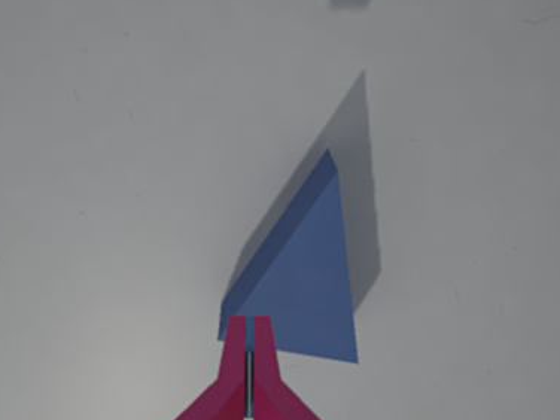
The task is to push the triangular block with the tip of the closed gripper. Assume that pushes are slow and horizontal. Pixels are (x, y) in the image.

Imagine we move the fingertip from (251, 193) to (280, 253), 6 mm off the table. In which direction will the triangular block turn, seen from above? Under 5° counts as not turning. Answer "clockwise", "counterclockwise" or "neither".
neither
